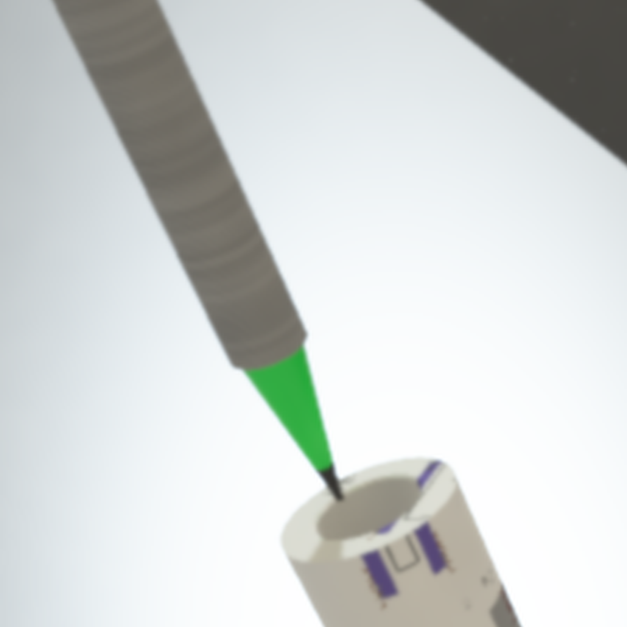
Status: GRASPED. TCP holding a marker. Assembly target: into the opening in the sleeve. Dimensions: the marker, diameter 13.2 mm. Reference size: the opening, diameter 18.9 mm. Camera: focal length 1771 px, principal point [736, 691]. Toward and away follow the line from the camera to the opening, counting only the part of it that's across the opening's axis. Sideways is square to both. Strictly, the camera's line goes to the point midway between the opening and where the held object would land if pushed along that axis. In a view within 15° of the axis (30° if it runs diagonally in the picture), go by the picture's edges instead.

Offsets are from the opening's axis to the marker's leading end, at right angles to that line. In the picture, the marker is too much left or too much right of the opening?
Too much left
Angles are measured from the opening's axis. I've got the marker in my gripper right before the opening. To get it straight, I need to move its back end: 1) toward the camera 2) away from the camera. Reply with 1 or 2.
2
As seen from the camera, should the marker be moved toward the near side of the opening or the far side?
near
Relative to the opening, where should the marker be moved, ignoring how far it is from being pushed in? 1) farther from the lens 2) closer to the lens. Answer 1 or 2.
2
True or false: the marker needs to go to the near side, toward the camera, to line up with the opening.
True
